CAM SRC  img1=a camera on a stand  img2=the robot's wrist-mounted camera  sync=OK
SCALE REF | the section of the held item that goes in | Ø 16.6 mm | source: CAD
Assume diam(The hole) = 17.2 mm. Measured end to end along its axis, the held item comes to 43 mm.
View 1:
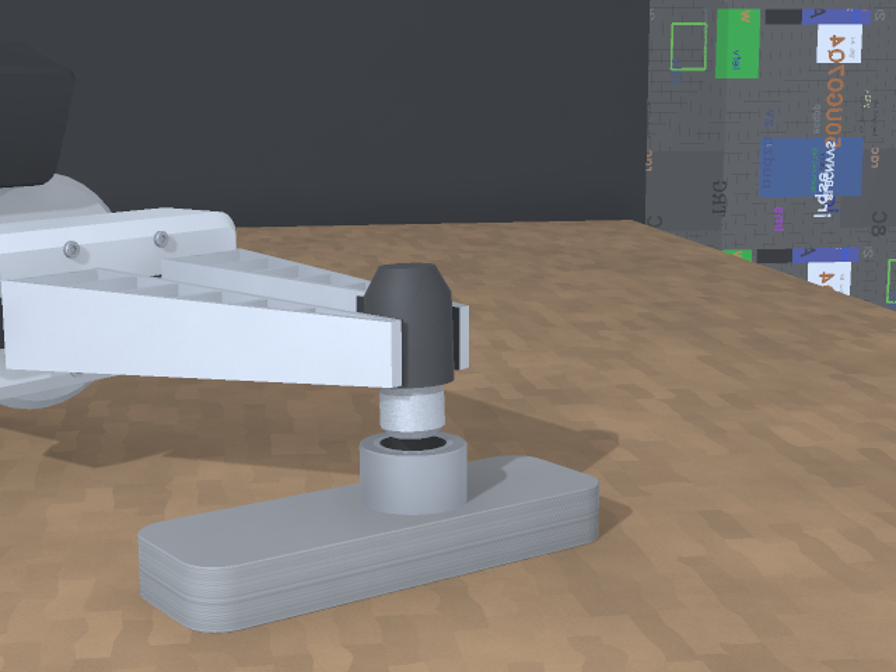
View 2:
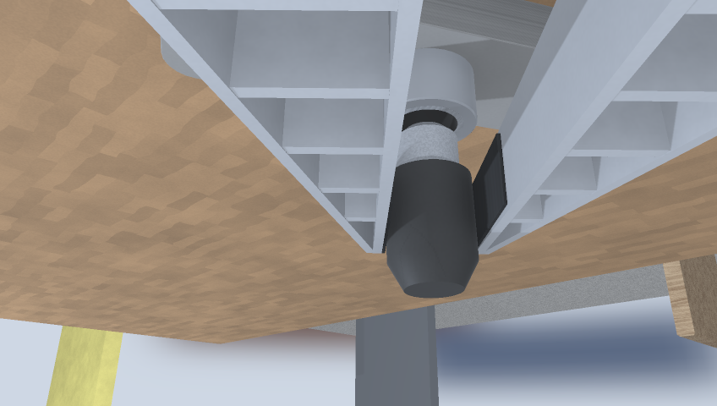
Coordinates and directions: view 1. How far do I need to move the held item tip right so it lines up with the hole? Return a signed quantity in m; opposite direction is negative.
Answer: 0.0000

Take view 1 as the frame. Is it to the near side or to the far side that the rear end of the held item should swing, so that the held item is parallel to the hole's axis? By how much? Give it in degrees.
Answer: 2° to the near side

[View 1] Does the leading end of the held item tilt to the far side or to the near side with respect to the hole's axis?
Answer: near side
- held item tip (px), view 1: (413, 434)
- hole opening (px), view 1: (413, 442)
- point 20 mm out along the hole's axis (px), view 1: (412, 366)
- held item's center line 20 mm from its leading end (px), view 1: (410, 357)
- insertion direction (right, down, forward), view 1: [0.00, 0.98, 0.18]
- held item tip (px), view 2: (425, 133)
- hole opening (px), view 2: (425, 126)
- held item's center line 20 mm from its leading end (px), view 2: (429, 200)
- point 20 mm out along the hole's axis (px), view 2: (428, 194)
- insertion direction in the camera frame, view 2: [0.01, -0.93, 0.37]
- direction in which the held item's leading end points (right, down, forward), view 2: [0.00, -0.91, 0.42]
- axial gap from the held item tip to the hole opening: 0.0022 m
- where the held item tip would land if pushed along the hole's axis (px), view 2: (425, 126)
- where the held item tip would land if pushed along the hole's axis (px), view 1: (413, 442)

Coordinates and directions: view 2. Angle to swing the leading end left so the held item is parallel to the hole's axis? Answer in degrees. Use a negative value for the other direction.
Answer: -1
